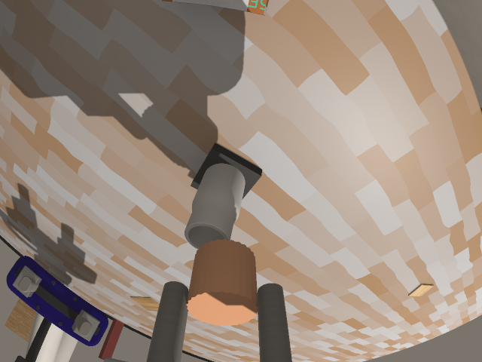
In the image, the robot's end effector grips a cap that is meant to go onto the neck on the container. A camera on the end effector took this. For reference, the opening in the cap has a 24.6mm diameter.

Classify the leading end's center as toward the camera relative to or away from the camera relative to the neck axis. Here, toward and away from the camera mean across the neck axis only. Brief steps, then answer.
Leading end at (225, 260), neck at (206, 239)
Gap along the axis ≈ 6.4 mm
Pushed straight on, it lands at (227, 250)
Its miss has a component of 6.1 px away from the camera
Scale that way ≈ 1.18 px/mm
Offset = 6.1 / 1.18 = 5.2 mm
=> Away
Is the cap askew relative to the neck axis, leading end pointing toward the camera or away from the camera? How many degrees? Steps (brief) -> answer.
If it were straight, the cap would be seen about 56° from end-on
It's seen about 49° from end-on
Its tail end leans 56 - 49 = 7° toward the camera, so its leading end points away from the camera
=> 7° away
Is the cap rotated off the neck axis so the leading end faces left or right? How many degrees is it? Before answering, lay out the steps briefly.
Leading end at (225, 260)
20 mm back along its center line: (223, 294)
If it were straight, that would be at (217, 295)
The difference has a component of 4.8 px right
At about 2.25 px/mm, that's 4.8 / 2.25 = 2.1 mm
Its tail end leans asin(2.1 / 20) = 6° that way, so its leading end points left
=> 6° left
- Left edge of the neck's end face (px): (185, 233)
